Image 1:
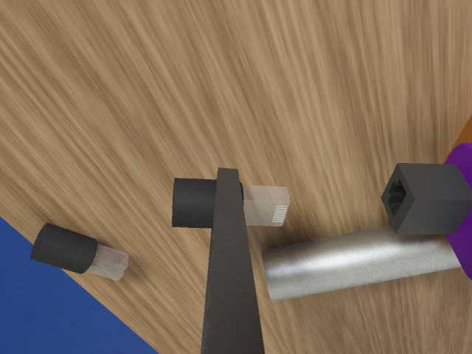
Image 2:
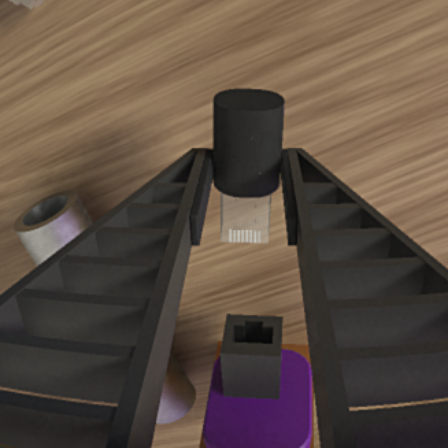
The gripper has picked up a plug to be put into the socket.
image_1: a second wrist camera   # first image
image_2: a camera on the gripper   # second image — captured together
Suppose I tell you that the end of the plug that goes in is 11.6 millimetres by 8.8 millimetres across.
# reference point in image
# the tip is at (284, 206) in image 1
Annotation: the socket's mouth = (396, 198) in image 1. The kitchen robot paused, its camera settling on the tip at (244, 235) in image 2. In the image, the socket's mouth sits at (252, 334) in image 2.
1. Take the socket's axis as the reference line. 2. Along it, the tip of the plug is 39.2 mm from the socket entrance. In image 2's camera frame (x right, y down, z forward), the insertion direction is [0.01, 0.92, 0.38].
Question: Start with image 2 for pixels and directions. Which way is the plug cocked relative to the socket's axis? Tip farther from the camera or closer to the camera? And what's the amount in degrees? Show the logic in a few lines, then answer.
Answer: If it were straight, the plug would be seen about 54° from end-on
It's seen about 54° from end-on
Its back end leans 54 - 54 = 0°
So: 0°
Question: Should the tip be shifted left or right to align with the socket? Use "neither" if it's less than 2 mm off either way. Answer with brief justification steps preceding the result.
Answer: Tip at (244, 235), socket at (252, 334)
Gap along the axis ≈ 39.2 mm
Pushed straight in, it lands at (247, 342)
Its miss has a component of 5.2 px left
Scale that way ≈ 3.39 px/mm
Offset = 5.2 / 3.39 = 1.5 mm
So: neither
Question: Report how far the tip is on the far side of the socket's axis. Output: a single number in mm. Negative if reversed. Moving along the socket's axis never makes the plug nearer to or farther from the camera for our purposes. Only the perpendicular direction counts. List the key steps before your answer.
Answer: Image 2: tip at (244, 235), socket at (252, 334)
Image 1: tip at (284, 206), socket at (396, 198)
Let g be the gap along the axis, d the offset away from image 2's camera, and s the offset to the right in image 2
s ≈ -1.5 mm
In image 2 it looks 24.6 mm out along the axis: 0.69 g + 0.73 d + 0.01 s = 24.6
In image 1 it looks 3.2 mm across the axis (down is positive): -0.67 d - 0.74 s = 3.2
Solving: g = 39.0 mm, d = -3.1 mm
So: -3.1
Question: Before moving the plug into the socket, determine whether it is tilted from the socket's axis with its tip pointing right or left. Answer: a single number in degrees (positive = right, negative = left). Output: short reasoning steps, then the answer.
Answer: Tip at (244, 235)
30 mm back along its center line: (248, 124)
If it were straight, that would be at (242, 124)
The difference has a component of 5.8 px right
At about 4.52 px/mm, that's 5.8 / 4.52 = 1.3 mm
Its back end leans asin(1.3 / 30) = 2° that way, so its tip points left
So: -2
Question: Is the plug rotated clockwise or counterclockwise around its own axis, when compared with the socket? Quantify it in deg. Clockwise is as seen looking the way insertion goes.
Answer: 4° counterclockwise
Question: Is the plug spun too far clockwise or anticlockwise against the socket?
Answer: anticlockwise
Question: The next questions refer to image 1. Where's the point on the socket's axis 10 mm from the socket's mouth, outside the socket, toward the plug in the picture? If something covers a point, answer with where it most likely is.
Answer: (368, 198)
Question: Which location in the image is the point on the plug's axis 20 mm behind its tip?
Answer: (224, 204)
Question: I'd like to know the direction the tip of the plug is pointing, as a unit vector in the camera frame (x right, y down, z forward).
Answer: [0.99, 0.05, 0.16]
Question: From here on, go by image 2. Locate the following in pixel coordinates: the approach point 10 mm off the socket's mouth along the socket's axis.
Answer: (252, 311)
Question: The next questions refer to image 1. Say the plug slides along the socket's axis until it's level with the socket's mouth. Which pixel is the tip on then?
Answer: (398, 207)
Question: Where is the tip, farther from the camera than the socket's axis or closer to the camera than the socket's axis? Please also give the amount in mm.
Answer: 1.2 mm closer
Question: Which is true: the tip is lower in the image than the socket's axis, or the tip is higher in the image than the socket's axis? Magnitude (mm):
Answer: 3.2 mm lower
